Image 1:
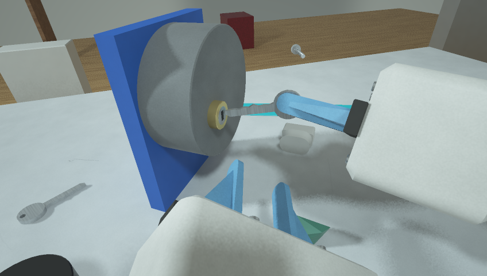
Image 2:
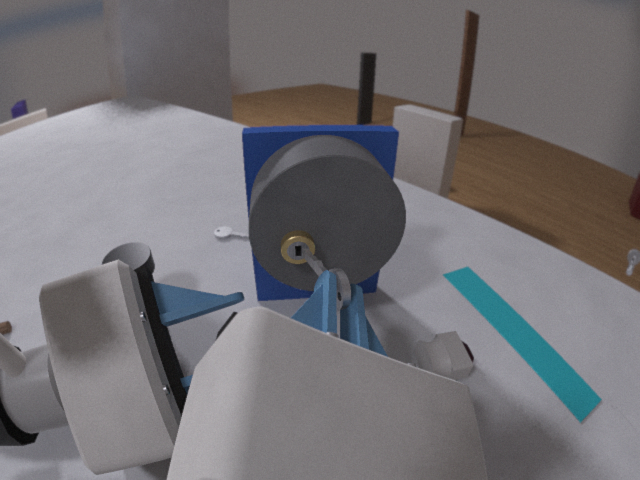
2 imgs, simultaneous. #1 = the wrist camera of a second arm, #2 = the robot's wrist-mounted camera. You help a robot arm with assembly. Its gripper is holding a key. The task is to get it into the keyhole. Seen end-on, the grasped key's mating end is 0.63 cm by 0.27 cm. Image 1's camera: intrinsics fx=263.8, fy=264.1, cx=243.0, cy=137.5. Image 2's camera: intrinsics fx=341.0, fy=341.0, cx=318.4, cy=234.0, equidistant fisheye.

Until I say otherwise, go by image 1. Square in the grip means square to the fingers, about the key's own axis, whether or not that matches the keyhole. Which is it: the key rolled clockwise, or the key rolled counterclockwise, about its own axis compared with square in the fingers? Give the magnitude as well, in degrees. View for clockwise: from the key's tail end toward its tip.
30 degrees counterclockwise

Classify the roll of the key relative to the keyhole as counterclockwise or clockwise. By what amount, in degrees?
5 degrees clockwise

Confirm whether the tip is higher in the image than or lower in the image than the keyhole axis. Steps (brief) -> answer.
Tip at [225, 112], keyhole at [222, 115]
Gap along the axis ≈ 0.6 mm
Pushed straight in, it lands at [224, 112]
Its miss has a component of 3.7 px toward the top of the picture
Scale that way ≈ 1.53 px/mm
Offset = 3.7 / 1.53 = 2.4 mm
Answer: Higher

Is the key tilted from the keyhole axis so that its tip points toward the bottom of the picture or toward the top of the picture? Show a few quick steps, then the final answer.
Tip at [225, 112]
30 mm back along its center line: [270, 106]
If it were straight, that would be at [269, 118]
The difference has a component of 12.0 px toward the top of the picture
At about 1.59 px/mm, that's 12.0 / 1.59 = 7.5 mm
Its tail end leans asin(7.5 / 30) = 14° that way, so its tip points toward the bottom of the picture
Answer: Down

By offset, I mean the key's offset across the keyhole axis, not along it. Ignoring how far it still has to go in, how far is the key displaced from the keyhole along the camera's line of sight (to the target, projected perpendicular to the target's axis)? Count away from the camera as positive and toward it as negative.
+2.5 mm

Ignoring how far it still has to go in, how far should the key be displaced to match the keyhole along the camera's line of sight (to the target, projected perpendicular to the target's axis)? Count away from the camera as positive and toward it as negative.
-2.5 mm

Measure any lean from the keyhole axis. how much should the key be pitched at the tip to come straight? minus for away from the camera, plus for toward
-9°

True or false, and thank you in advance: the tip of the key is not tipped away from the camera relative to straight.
True
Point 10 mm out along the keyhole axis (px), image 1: [236, 117]
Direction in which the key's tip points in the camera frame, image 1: [-0.98, 0.10, 0.17]
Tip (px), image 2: [304, 250]
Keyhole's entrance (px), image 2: [298, 250]
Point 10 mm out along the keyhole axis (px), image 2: [299, 262]
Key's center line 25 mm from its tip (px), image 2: [323, 272]
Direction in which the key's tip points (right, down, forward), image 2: [-0.39, -0.39, 0.83]
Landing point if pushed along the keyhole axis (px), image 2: [304, 249]
